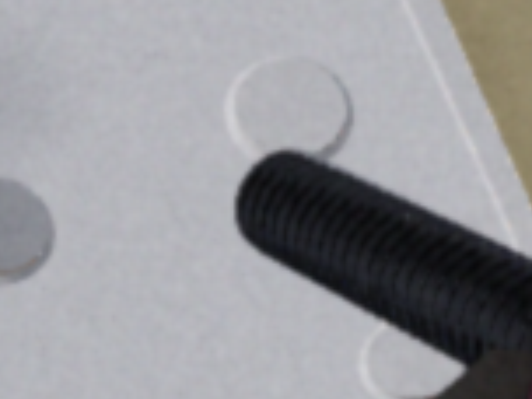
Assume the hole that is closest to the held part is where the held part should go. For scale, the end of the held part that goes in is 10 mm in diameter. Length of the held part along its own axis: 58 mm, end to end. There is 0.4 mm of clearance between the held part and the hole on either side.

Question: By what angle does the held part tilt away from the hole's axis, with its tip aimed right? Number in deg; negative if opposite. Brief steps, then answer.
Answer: Tip at x=282, y=200
30 mm back along its center line: x=494, y=310
If it were straight, that would be at x=268, y=369
The difference has a component of 223.3 px right
At about 13.84 px/mm, that's 223.3 / 13.84 = 16.1 mm
Its back end leans asin(16.1 / 30) = 32° that way, so its tip points left
Answer: -32
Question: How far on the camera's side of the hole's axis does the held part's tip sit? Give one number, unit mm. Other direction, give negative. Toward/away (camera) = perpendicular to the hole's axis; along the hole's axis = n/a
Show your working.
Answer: Tip at x=282, y=200, hole at x=289, y=114
Gap along the axis ≈ 21.8 mm
Pushed straight in, it lands at x=289, y=111
Its miss has a component of 2.6 px towards the camera
Scale that way ≈ 9.51 px/mm
Offset = 2.6 / 9.51 = 0.3 mm
Answer: +0.3
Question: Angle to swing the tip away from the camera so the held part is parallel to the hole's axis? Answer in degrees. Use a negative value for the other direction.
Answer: -8
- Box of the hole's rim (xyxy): [232, 61, 346, 164]
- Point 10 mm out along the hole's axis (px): x=286, y=152
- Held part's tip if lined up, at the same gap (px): x=282, y=203
